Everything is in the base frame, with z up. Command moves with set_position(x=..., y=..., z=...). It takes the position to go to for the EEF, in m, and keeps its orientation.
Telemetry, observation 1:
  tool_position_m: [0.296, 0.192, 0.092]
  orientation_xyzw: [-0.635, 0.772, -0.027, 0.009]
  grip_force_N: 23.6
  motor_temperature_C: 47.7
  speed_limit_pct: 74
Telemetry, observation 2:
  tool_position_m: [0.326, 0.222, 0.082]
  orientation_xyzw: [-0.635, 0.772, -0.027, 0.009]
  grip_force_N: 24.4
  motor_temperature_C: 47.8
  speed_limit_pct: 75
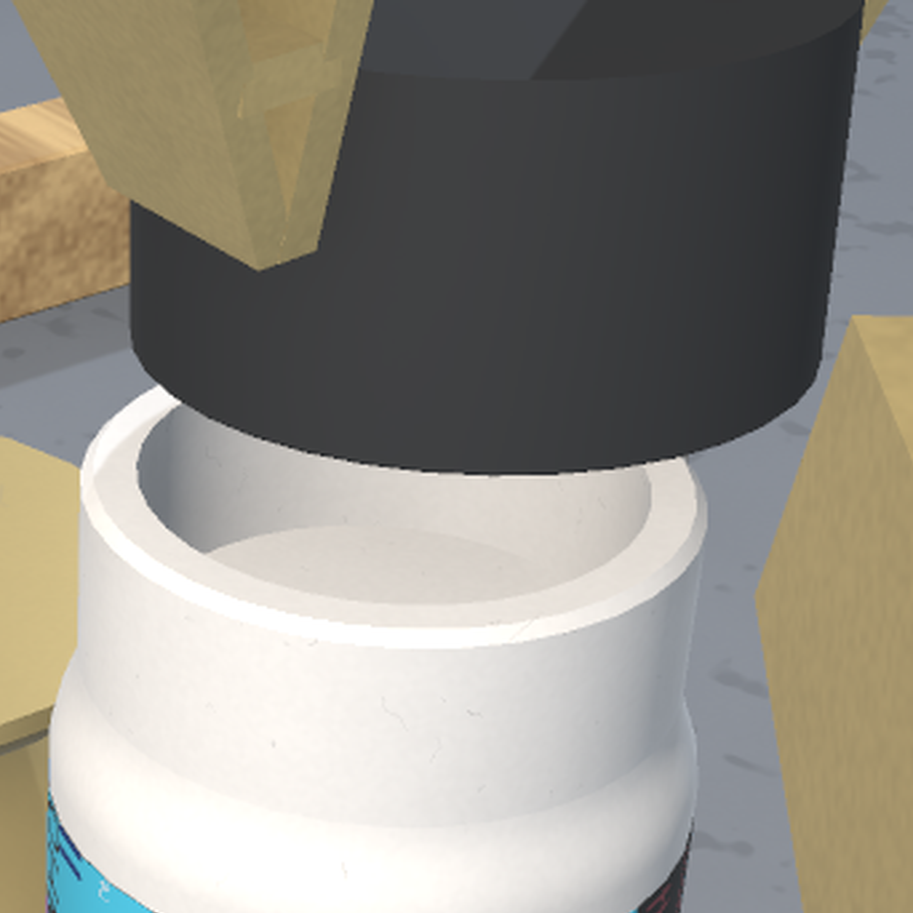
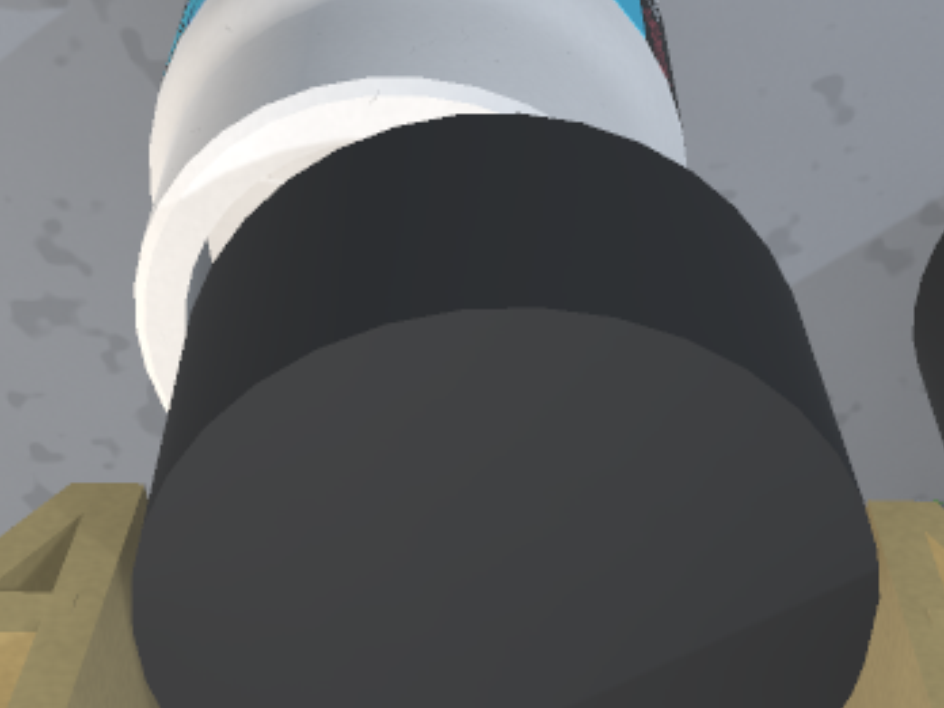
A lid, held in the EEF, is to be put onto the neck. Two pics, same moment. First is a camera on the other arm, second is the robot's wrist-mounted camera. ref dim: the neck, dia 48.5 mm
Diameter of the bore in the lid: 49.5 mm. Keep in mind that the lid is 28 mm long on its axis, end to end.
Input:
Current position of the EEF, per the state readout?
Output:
[0.326, 0.222, 0.082]
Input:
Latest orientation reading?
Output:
[-0.635, 0.772, -0.027, 0.009]
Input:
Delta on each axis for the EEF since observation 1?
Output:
[0.030, 0.030, -0.010]
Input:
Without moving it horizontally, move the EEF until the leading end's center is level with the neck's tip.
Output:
set_position(x=0.326, y=0.222, z=0.072)
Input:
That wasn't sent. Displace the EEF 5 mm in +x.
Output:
set_position(x=0.331, y=0.222, z=0.082)
